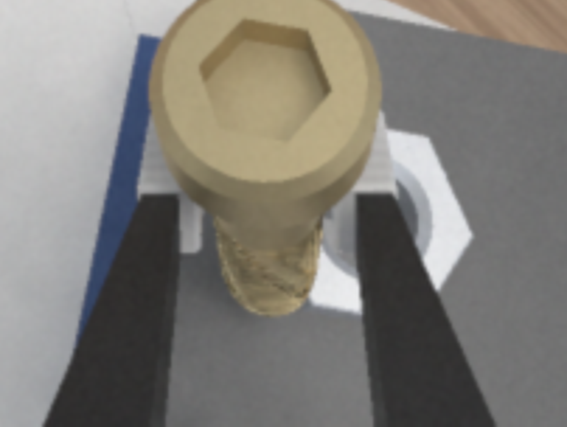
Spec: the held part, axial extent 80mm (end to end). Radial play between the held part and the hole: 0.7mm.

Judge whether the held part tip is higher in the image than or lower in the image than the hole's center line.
lower
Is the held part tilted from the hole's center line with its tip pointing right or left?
right
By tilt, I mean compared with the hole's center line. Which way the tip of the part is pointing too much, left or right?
It points too much to the right.
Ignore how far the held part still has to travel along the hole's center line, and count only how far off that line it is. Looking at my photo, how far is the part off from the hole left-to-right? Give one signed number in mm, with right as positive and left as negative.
-18.5 mm
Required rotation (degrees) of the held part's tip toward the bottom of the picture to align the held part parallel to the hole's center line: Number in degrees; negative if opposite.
-5
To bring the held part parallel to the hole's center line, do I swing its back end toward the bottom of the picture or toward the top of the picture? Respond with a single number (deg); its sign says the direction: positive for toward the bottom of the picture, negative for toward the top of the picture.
5
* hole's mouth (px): [372, 216]
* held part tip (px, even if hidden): [269, 265]
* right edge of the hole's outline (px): [421, 217]
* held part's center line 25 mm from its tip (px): [268, 223]
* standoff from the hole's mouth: 2.5 mm
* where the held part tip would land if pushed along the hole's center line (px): [267, 267]
